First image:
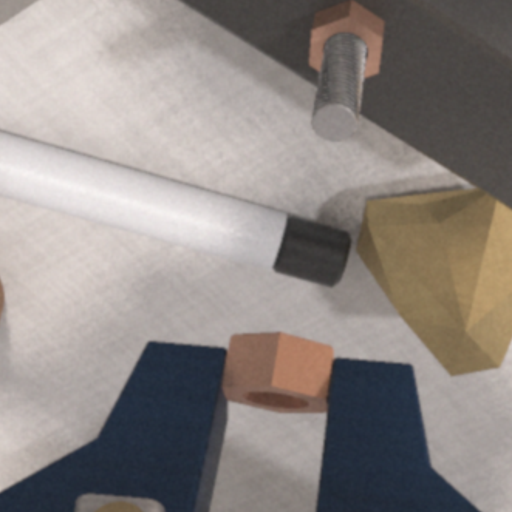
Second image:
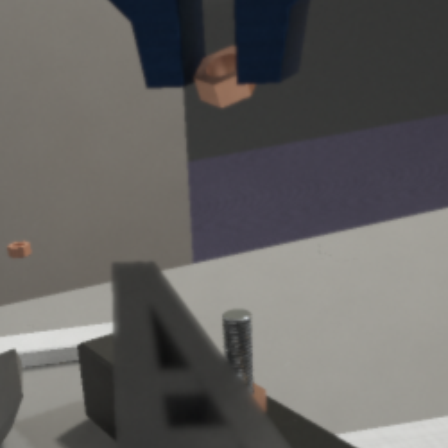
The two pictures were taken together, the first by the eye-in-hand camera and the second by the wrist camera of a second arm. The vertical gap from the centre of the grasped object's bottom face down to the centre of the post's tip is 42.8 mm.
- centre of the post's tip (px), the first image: [334, 123]
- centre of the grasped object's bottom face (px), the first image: [284, 347]
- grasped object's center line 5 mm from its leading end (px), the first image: [275, 399]
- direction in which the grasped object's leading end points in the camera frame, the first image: [0.11, -0.90, 0.42]
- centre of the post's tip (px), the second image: [236, 314]
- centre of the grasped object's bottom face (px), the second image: [230, 89]
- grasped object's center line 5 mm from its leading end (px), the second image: [223, 65]
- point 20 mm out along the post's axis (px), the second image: [233, 216]
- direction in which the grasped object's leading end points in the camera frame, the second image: [0.38, 0.58, 0.72]
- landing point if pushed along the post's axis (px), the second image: [237, 307]
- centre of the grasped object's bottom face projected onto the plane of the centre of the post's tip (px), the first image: [326, 101]
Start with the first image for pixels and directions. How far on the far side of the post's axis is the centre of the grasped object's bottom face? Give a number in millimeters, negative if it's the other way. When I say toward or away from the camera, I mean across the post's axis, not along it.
-3.2
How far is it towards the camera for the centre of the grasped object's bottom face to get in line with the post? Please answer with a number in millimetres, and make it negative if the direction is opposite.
-3.2
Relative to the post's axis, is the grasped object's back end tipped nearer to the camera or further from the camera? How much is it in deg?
further, 30°
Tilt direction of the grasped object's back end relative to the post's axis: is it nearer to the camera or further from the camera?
further
